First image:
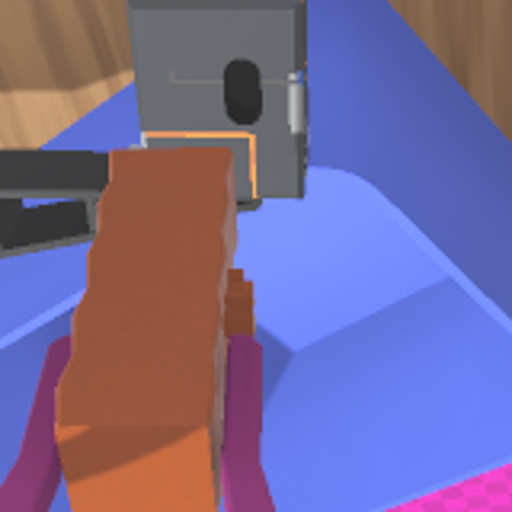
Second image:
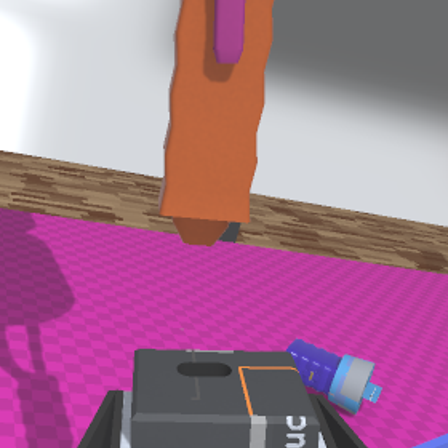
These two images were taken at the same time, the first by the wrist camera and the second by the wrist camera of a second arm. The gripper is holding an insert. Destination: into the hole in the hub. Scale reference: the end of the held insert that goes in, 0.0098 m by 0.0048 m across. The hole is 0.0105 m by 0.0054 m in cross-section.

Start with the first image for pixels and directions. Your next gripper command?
Swing the insert's tail end 5° left and 3° toward the camera, pivoting on its tip. Shift the insert 5.6 mm right and 0.8 mm away from the camera. Then slide it straight in.
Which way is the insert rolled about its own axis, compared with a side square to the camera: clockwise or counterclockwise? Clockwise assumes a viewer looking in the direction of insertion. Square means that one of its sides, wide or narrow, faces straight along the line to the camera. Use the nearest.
Counterclockwise
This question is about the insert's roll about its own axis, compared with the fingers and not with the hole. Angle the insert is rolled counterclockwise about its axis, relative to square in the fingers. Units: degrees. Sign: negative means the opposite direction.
1
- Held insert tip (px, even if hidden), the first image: (179, 172)
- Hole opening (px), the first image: (242, 92)
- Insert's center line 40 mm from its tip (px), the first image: (148, 406)
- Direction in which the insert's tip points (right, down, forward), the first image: [0.00, -0.63, 0.77]
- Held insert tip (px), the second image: (198, 243)
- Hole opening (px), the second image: (204, 369)
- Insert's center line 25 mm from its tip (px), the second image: (213, 97)
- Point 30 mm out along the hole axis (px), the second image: (209, 219)
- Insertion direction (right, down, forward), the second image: [0.00, 0.96, 0.27]
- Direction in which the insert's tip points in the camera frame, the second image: [-0.08, 0.97, 0.22]
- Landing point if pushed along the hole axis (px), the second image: (193, 383)
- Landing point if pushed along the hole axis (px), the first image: (206, 77)
